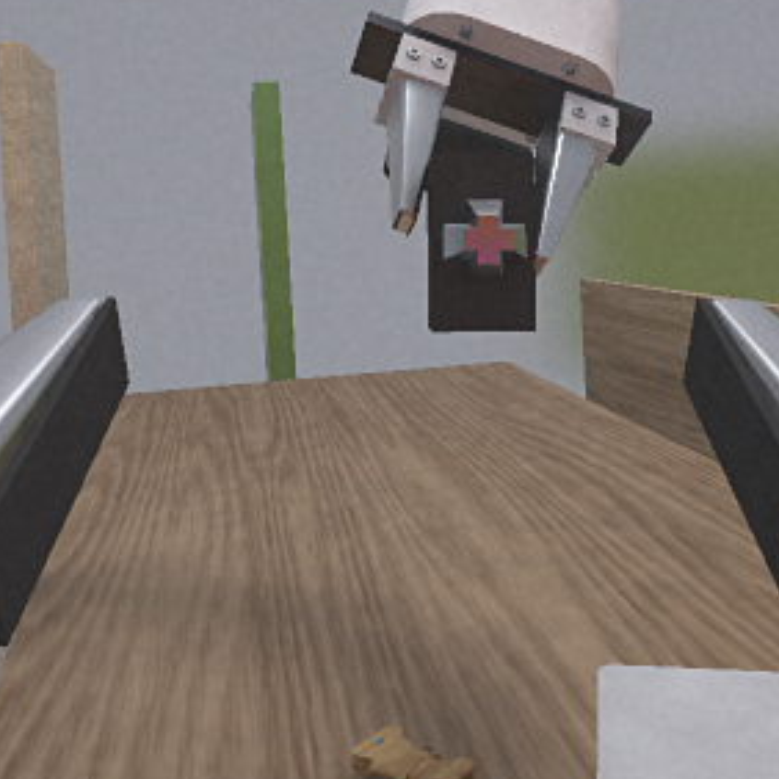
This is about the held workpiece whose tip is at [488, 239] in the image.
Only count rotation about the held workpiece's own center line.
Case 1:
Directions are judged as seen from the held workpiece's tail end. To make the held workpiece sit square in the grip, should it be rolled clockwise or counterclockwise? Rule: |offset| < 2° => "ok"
Counterclockwise

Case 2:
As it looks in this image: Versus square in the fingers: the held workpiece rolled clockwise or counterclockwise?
Counterclockwise
